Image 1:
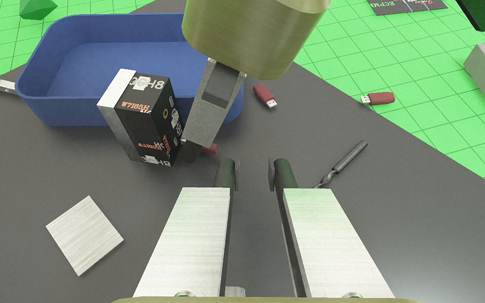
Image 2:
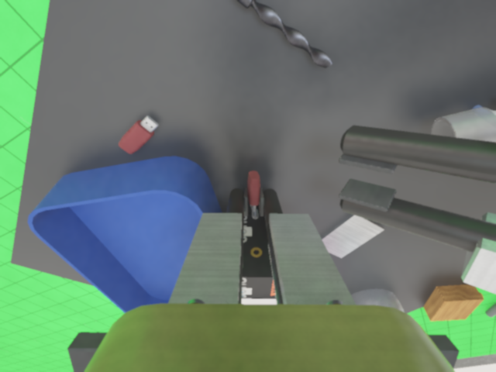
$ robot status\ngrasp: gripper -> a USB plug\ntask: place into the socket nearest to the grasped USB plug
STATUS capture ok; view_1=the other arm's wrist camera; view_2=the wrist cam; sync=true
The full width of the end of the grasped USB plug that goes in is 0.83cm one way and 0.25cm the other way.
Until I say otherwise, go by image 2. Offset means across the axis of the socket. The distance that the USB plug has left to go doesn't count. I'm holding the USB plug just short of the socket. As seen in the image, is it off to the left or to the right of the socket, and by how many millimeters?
To the left, 1.8 mm
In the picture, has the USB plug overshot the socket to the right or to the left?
It has overshot to the left.
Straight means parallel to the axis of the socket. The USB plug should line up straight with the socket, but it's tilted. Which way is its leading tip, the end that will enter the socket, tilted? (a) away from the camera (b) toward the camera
b
